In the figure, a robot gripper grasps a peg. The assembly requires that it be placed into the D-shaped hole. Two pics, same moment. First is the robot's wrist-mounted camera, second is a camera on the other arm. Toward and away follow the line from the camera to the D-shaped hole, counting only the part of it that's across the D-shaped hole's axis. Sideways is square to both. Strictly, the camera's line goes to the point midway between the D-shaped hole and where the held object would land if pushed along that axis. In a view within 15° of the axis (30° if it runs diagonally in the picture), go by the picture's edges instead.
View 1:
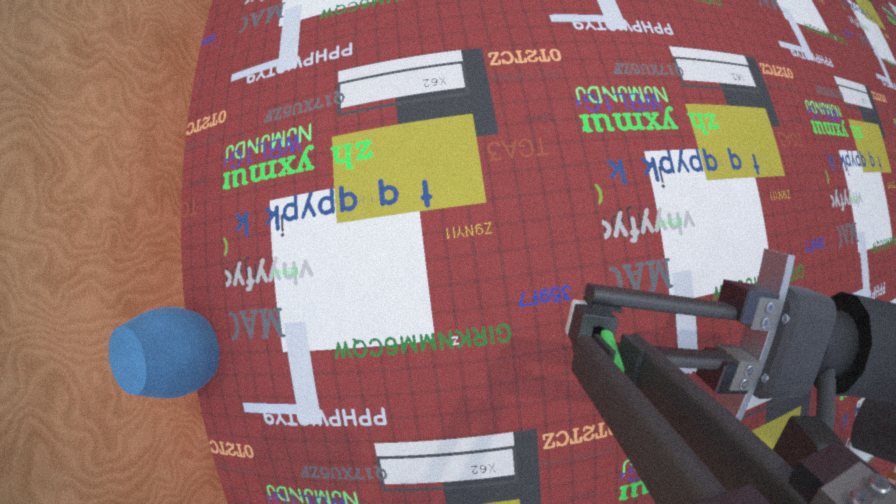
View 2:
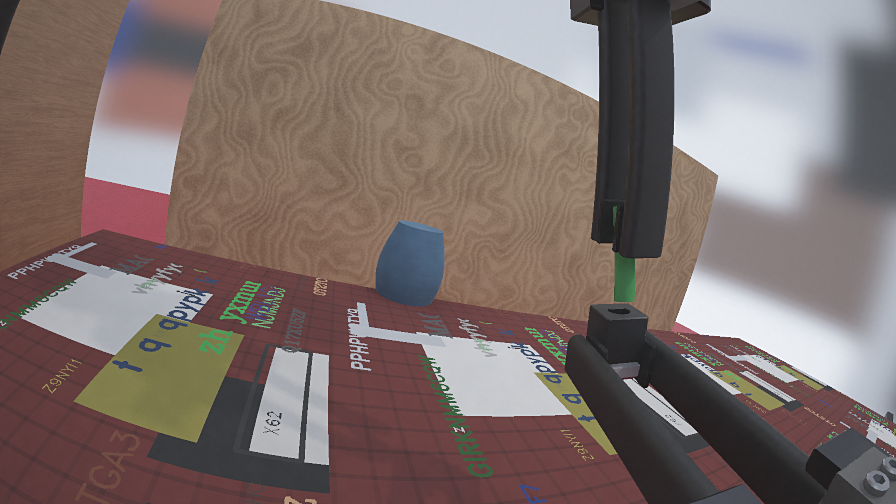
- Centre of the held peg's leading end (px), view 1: (605, 338)
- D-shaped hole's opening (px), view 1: (597, 335)
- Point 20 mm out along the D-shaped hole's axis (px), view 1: (611, 354)
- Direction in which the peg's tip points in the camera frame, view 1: [0.30, -0.13, 0.94]
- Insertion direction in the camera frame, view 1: [0.11, -0.16, 0.98]
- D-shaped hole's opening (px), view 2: (618, 310)
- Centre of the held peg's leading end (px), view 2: (624, 301)
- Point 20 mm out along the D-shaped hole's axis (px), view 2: (625, 253)
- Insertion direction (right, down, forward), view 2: [-0.01, 0.99, 0.16]
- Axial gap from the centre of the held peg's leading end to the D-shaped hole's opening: 4.0 mm
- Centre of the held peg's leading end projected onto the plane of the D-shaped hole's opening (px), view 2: (622, 312)
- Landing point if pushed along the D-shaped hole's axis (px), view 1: (602, 334)
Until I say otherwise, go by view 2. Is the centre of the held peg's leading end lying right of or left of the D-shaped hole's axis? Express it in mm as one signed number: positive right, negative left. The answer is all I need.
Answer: 1.5
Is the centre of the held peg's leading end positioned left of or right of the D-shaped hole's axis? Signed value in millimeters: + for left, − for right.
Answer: -1.5
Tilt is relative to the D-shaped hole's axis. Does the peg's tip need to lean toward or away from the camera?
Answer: It needs to lean away from the camera.
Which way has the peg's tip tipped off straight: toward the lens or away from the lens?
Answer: Toward the lens, by 10.1°.
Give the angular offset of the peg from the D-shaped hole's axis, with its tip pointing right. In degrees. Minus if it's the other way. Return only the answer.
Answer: 5.7
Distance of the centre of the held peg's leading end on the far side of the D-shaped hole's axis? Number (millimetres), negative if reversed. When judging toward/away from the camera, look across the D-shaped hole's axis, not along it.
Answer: -1.8
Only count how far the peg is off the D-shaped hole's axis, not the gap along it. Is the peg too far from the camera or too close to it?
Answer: Too close to the camera, by 1.8 mm.
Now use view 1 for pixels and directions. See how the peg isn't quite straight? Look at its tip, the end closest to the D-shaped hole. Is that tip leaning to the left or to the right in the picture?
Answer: Right
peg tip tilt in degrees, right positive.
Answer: 11.6
